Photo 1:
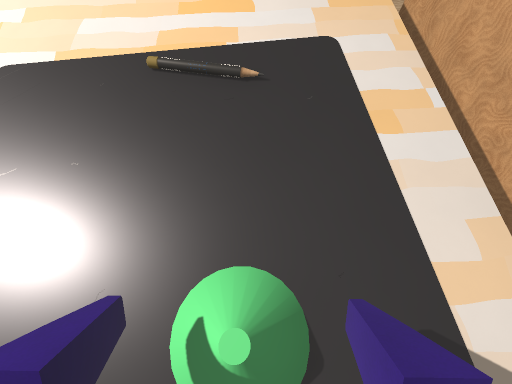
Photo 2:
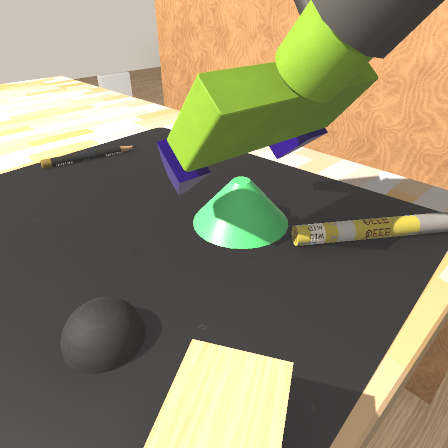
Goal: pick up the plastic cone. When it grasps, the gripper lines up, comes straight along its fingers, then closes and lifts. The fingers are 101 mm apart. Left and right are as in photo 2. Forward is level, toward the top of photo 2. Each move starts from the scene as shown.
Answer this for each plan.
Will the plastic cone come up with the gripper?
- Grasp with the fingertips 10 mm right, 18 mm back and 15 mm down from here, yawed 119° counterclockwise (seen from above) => No
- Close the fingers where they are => No
